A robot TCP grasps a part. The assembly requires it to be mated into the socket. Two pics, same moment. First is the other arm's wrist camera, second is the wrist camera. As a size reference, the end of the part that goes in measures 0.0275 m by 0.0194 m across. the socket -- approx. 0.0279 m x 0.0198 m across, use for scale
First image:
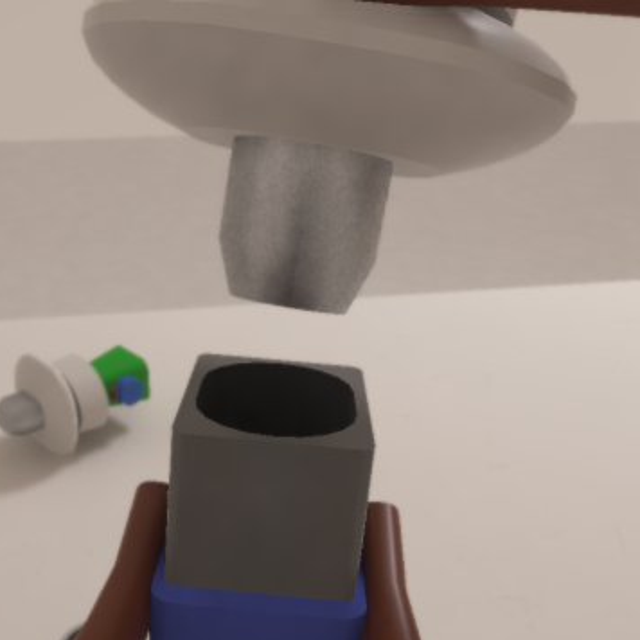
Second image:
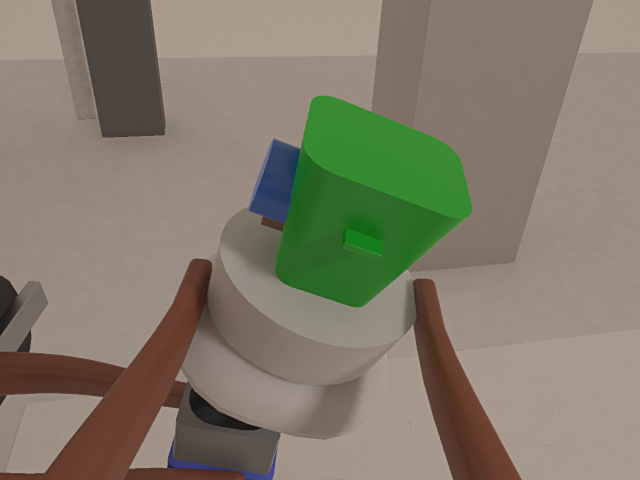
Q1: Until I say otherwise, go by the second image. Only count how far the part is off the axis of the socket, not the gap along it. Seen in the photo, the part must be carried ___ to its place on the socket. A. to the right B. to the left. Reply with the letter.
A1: B
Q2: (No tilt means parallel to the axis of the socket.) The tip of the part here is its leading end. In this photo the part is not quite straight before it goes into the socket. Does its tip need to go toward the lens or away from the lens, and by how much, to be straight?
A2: Toward the lens, 4°
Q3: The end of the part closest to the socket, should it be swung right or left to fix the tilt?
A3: It should be swung right.
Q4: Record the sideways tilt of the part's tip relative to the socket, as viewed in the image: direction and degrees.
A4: Left, 10°
